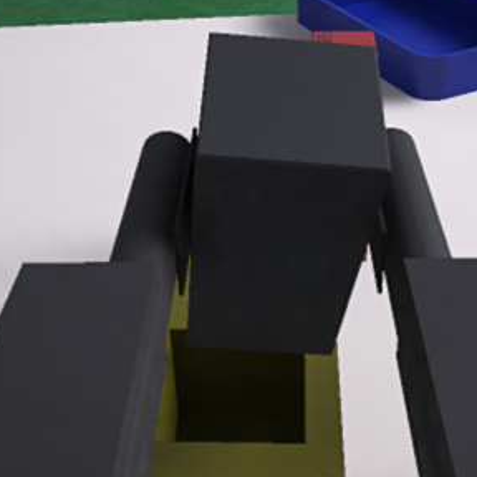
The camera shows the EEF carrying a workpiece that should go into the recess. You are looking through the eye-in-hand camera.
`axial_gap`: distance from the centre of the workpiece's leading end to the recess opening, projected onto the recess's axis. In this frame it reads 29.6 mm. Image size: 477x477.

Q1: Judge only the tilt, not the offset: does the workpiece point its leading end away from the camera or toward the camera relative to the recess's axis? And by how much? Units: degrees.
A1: away, 18°

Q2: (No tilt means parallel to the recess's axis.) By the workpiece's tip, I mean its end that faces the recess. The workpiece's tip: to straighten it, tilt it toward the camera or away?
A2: Toward, by 18°.

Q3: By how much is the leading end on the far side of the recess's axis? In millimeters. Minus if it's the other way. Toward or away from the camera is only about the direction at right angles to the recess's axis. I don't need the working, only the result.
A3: 1.7

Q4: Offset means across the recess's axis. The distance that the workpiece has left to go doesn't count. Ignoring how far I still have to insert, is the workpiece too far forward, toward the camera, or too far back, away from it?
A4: It's too far back.

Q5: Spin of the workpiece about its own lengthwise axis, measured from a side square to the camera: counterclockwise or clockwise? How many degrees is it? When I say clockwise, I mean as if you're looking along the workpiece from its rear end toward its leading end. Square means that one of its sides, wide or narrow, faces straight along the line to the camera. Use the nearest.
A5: counterclockwise, 7°

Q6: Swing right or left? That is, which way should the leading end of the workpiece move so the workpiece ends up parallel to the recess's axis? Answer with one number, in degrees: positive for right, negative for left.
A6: 6

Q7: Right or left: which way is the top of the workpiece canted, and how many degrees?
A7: Right, 6 degrees

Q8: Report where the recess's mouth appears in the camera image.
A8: (231, 381)

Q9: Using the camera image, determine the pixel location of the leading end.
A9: (260, 289)

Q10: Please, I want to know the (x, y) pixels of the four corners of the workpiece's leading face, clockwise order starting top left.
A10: (199, 231), (324, 240), (328, 354), (188, 345)

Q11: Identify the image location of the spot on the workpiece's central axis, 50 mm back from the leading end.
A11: (283, 156)

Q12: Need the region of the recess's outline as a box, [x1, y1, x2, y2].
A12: [145, 328, 306, 443]

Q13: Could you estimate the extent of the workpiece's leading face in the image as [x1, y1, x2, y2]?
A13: [188, 231, 328, 354]

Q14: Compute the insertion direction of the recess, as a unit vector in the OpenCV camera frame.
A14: [0.02, 0.87, 0.49]

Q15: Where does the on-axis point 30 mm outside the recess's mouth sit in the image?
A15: (226, 294)

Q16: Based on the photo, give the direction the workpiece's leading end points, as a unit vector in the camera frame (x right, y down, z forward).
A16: [-0.10, 0.69, 0.72]

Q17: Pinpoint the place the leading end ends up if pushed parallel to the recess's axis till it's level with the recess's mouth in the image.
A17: (263, 375)
